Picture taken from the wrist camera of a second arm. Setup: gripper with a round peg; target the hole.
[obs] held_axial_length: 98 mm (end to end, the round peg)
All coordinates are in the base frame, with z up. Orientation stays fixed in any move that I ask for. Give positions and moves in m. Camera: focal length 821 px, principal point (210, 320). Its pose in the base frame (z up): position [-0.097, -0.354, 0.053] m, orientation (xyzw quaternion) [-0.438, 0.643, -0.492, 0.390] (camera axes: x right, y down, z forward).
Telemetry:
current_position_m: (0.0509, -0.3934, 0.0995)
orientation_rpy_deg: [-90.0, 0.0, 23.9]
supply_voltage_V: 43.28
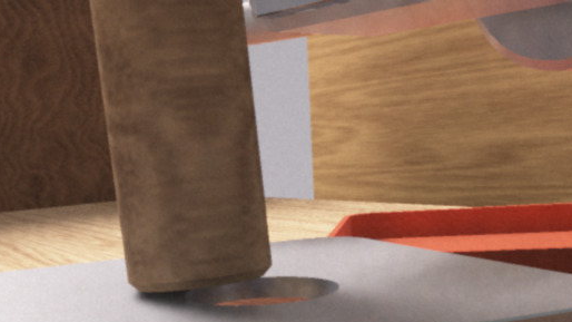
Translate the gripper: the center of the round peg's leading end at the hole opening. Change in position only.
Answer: (-0.0082, -0.0086, -0.0012)

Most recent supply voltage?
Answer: 43.28 V
